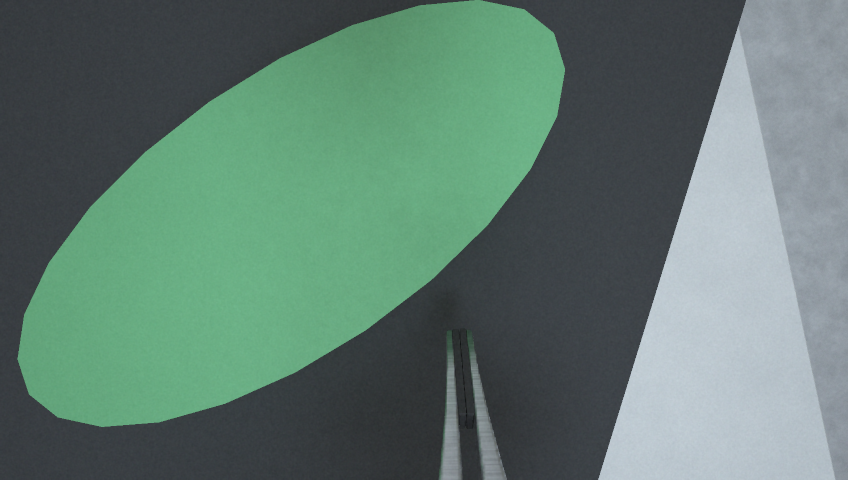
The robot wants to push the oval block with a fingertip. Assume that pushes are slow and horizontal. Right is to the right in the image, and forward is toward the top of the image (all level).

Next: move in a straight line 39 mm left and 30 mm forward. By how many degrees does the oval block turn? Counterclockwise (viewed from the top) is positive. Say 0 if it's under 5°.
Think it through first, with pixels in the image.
The push goes from (458, 335) to (349, 252).
In the image, it goes mostly left.
The center of mass is at (306, 218).
The push's line passes through the center of mass.
Pushing left, through the center of mass, slides it with almost no turn.
Answer: 0
